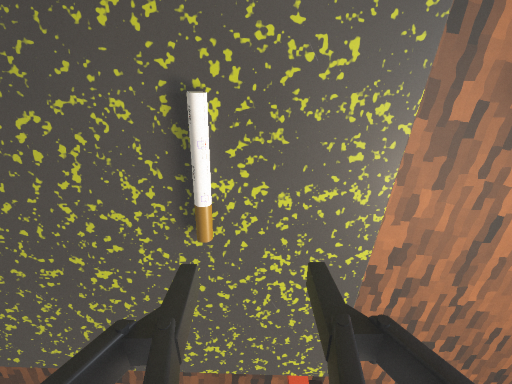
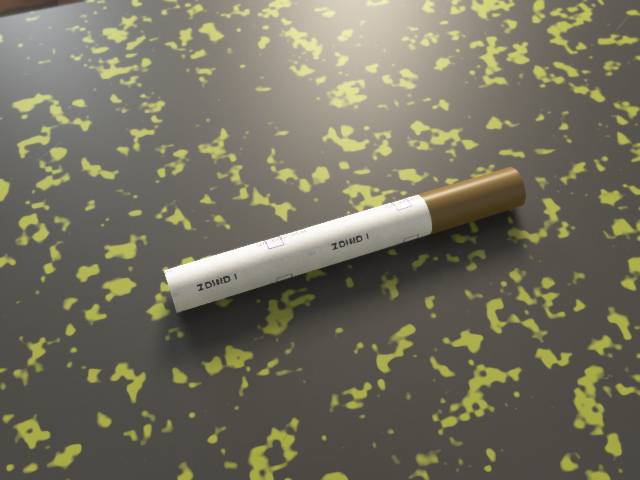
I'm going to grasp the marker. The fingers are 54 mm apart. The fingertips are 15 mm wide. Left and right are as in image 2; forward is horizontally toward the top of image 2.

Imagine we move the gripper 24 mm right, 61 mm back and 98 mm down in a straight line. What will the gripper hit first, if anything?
Nothing
